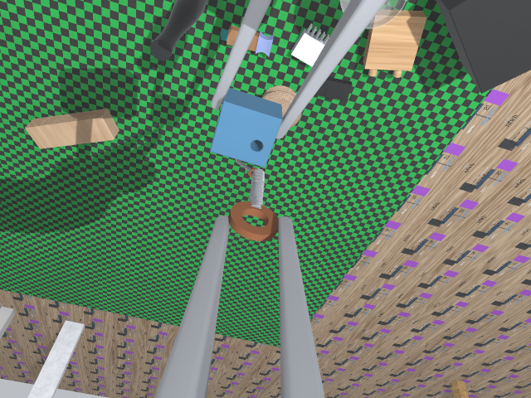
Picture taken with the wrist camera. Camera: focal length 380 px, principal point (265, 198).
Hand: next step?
Shift the grasped part 2 mm left and 1 mm towards the camera. Then guide it straight in.
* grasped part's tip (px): (258, 173)
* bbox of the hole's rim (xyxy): [250, 140, 262, 151]
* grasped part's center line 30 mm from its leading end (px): (254, 219)
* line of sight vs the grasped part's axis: 30°
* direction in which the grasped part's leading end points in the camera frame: [0.04, -0.56, 0.83]
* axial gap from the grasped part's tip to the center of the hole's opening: 23 mm
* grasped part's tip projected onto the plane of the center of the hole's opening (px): (260, 148)
